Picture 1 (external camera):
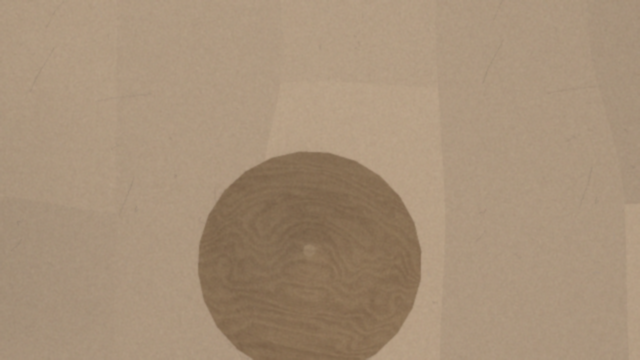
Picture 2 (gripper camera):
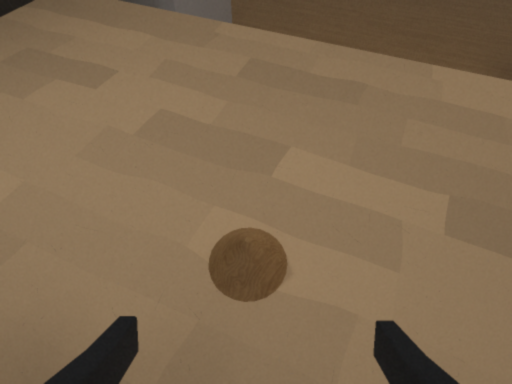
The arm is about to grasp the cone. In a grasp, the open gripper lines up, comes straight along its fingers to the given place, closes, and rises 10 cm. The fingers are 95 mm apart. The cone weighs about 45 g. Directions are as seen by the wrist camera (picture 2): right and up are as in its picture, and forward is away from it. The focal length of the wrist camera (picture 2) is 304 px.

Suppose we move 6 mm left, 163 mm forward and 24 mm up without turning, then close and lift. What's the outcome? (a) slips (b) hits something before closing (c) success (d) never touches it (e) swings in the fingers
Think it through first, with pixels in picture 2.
Open fingertips: (199, 227) and (300, 228)
Their height above the table: 33 mm
Way in: clear.
The fingers overlap it by 24 mm from their tips.
They meet a corner or a slope.
That's too steep for friction to hold.
Answer: a
